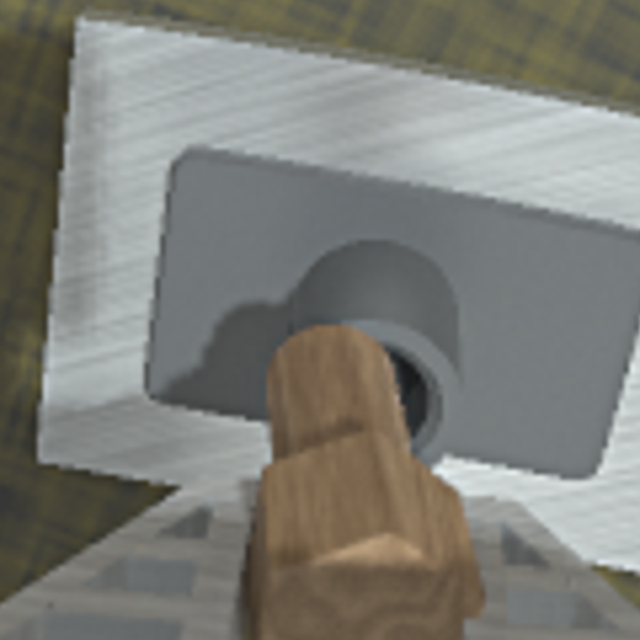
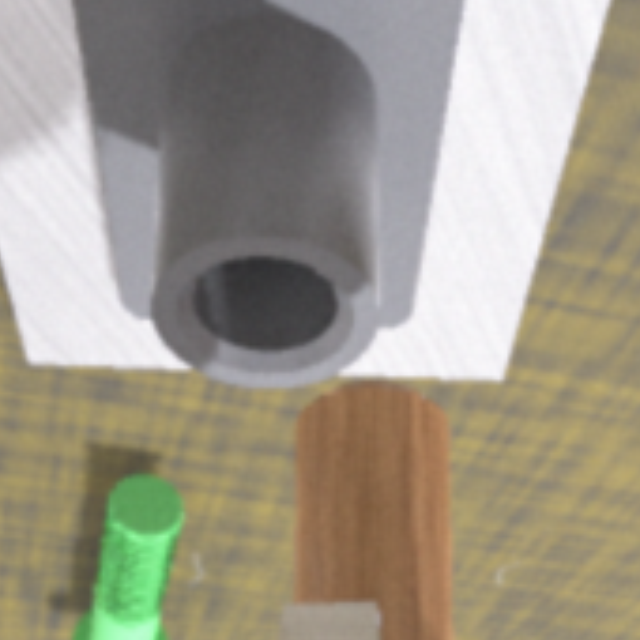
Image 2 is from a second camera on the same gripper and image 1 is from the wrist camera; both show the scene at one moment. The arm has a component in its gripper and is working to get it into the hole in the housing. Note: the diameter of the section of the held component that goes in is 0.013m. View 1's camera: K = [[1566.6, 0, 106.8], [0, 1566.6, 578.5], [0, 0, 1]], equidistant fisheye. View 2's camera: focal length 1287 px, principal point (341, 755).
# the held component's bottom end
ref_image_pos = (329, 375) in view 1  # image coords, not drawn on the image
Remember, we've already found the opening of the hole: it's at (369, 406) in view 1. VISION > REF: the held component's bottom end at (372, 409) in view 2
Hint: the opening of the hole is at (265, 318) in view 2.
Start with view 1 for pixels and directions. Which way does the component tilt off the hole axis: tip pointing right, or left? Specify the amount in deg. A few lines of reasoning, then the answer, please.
Tip at (329, 375)
30 mm back along its center line: (352, 531)
If it were straight, that would be at (310, 527)
The difference has a component of 41.8 px right
At about 11.66 px/mm, that's 41.8 / 11.66 = 3.6 mm
Its rear end leans asin(3.6 / 30) = 7° that way, so its tip points left
Final answer: Left, 7 degrees

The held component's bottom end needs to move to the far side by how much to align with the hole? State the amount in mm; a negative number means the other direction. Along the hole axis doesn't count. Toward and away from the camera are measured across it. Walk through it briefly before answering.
View 1: tip at (329, 375), hole at (369, 406)
View 2: tip at (372, 409), hole at (265, 318)
Let g be the gap along the axis, d the offset away from view 1's camera, and s the offset to the right in view 1
s ≈ -4.6 mm
In view 1 it looks -2.9 mm out along the axis: 0.45 g + 0.89 d + 0.03 s = -2.9
In view 2 it looks 6.9 mm out along the axis: 0.78 g + 0.07 d + 0.62 s = 6.9
Solving: g = 13.4 mm, d = -9.9 mm
Final answer: 9.9

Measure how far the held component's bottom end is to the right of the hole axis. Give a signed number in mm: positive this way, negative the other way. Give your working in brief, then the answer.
Tip at (329, 375), hole at (369, 406)
Gap along the axis ≈ 13.3 mm
Pushed straight in, it lands at (335, 323)
Its miss has a component of 41.7 px left
Scale that way ≈ 8.99 px/mm
Offset = 41.7 / 8.99 = 4.6 mm
Final answer: -4.6
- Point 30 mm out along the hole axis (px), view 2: (258, 612)
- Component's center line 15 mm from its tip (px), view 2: (372, 575)
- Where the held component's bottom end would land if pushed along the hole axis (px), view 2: (370, 281)
